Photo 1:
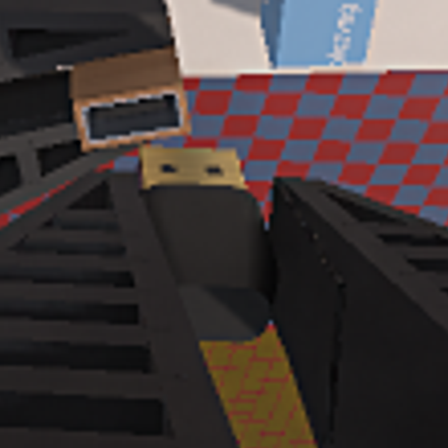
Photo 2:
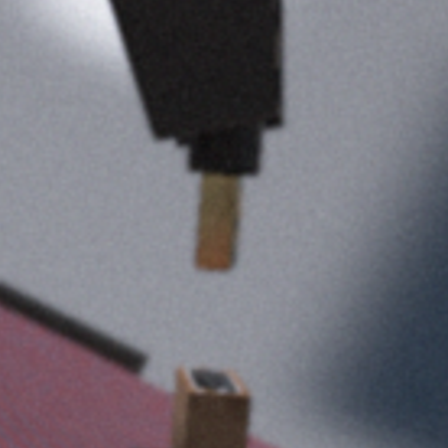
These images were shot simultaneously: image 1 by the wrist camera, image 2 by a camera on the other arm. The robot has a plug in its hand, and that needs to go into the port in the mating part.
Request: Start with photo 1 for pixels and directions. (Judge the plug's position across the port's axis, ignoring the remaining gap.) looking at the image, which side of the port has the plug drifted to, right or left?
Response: right

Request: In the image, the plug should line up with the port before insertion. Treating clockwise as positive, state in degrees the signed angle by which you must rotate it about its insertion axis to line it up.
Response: -13°
